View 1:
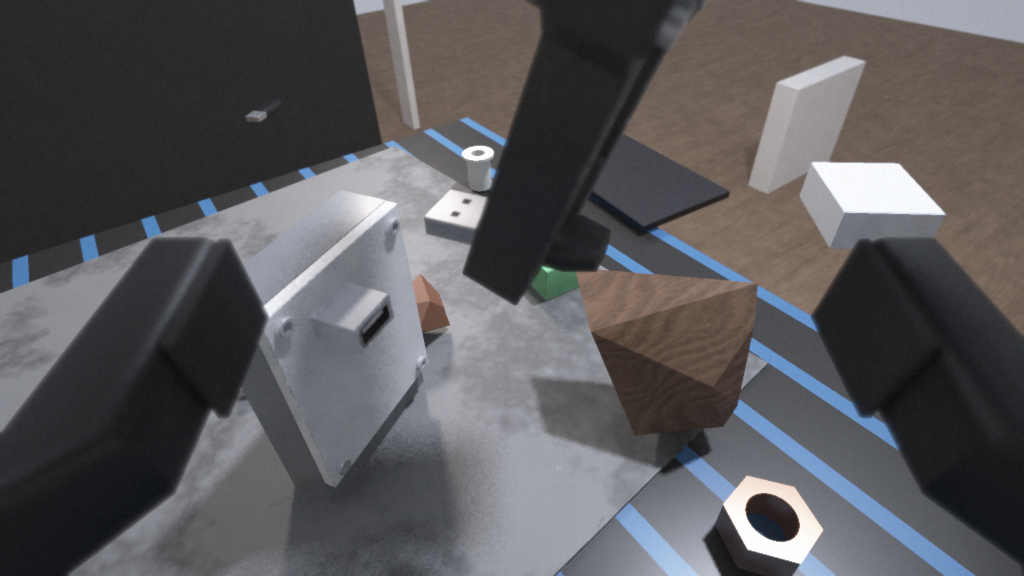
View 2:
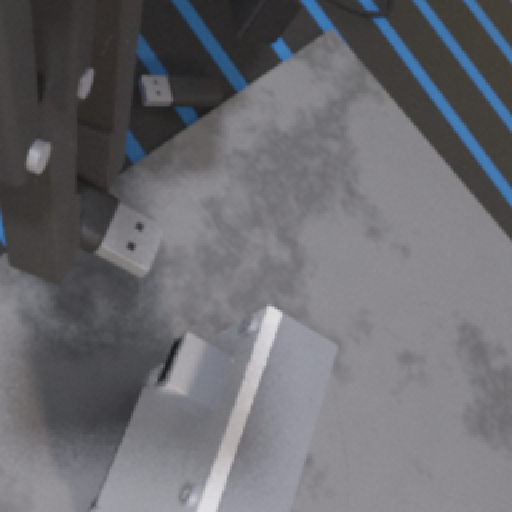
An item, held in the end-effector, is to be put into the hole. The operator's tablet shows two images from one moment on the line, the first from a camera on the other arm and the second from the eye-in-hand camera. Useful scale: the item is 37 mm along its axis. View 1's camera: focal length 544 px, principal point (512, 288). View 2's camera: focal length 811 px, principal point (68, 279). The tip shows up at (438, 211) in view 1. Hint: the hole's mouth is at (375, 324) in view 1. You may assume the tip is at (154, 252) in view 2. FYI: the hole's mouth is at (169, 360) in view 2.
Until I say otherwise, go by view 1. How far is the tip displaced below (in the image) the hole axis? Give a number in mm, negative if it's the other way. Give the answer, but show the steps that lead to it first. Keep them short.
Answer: Tip at (438, 211), hole at (375, 324)
Gap along the axis ≈ 26.8 mm
Pushed straight in, it lands at (338, 188)
Its miss has a component of 119.1 px up in the image
Scale that way ≈ 3.86 px/mm
Offset = 119.1 / 3.86 = 30.9 mm
Answer: -30.9
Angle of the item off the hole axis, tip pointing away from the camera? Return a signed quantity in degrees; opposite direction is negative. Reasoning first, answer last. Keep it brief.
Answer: Tip at (438, 211)
30 mm back along its center line: (570, 242)
If it were straight, that would be at (569, 240)
The difference has a component of 1.7 px away from the camera
At about 1.46 px/mm, that's 1.7 / 1.46 = 1.2 mm
Its back end leans asin(1.2 / 30) = 2° that way, so its tip points towards the camera
Answer: -2
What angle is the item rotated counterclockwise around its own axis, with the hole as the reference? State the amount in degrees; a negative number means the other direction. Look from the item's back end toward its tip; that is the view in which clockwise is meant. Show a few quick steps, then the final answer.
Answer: Across its tip, its midline runs from (437, 202) to (439, 219)
Matched to the hole, that would run from (437, 202) to (439, 219)
So it's rolled about 0°
Answer: 0
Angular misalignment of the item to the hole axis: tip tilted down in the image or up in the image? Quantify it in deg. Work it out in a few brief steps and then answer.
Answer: Tip at (438, 211)
30 mm back along its center line: (570, 242)
If it were straight, that would be at (569, 240)
The difference has a component of 0.9 px down in the image
At about 5.0 px/mm, that's 0.9 / 5.0 = 0.2 mm
Its back end leans asin(0.2 / 30) = 0° that way
Answer: 0°
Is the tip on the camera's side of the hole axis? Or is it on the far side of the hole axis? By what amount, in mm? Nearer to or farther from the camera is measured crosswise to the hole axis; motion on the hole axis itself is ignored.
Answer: 31.3 mm to the camera's side
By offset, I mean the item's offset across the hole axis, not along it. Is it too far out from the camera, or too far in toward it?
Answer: Too far in toward the camera, 31.3 mm.
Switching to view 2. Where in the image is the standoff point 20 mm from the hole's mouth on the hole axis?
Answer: (106, 325)
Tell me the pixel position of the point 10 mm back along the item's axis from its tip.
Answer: (114, 231)
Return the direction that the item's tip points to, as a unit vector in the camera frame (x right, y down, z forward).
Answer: [0.88, 0.46, 0.12]
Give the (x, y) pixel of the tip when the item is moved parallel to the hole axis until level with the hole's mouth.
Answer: (255, 312)
